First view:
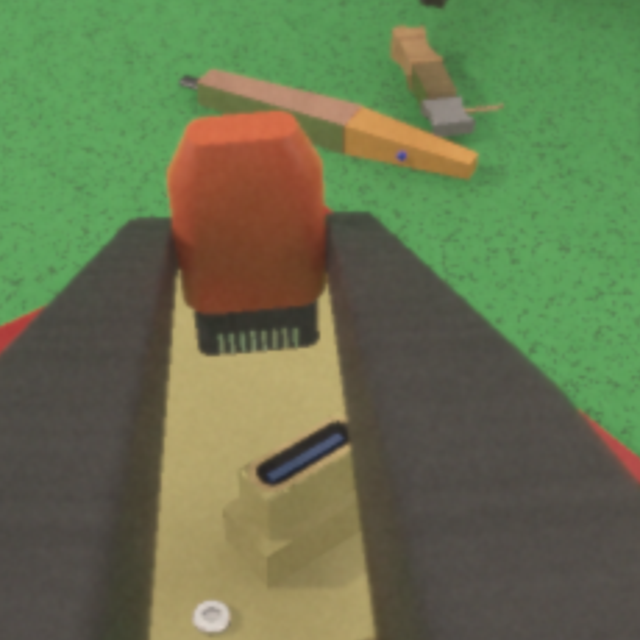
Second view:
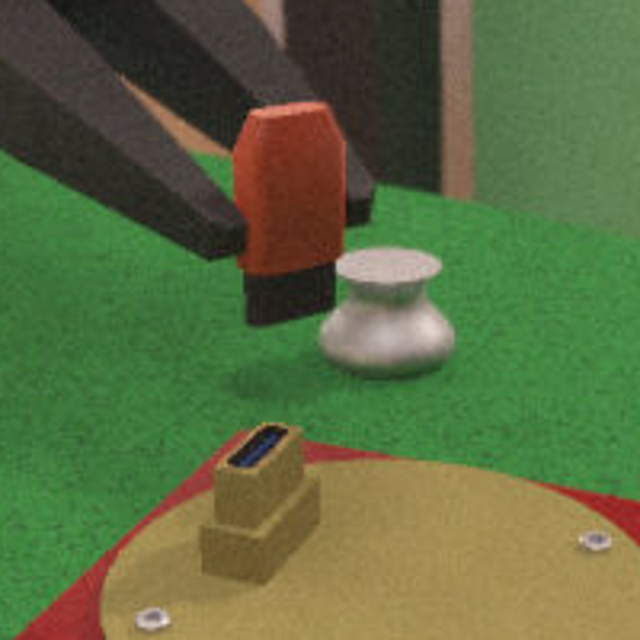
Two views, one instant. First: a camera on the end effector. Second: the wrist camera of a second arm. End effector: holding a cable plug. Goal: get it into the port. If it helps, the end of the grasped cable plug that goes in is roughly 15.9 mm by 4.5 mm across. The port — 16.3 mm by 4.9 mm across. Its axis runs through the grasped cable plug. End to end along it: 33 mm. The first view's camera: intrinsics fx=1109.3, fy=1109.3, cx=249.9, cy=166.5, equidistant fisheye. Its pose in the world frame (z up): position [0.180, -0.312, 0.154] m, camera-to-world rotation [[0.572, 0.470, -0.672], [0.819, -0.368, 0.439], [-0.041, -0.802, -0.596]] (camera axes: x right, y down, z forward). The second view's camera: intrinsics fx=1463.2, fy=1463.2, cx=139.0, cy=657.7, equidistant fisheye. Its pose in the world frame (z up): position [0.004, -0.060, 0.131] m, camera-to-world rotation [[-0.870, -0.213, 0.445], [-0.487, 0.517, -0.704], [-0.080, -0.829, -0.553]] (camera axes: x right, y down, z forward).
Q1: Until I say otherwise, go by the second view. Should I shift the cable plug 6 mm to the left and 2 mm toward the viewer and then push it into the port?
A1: Not yet. Roll the cable plug 31° anticlockwise, as seen from its upper end. Then make that move, and guide it straight in.
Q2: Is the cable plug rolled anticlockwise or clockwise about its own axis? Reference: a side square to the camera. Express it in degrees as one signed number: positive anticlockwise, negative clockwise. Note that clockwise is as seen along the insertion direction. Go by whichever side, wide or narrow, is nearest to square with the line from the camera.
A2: 35
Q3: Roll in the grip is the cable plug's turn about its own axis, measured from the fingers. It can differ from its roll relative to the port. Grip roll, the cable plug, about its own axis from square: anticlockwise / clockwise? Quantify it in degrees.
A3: anticlockwise, 3°
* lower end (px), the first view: (258, 341)
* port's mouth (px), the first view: (306, 453)
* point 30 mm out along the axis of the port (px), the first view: (304, 303)
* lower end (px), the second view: (290, 315)
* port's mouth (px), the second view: (258, 446)
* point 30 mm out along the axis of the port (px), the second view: (249, 271)
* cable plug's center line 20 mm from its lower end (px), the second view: (289, 194)
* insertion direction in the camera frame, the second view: [0.08, 0.83, 0.55]
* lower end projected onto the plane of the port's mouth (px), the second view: (295, 440)
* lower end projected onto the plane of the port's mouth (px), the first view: (264, 445)
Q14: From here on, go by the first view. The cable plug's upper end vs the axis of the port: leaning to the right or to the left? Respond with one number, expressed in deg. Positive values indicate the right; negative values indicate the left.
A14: -1
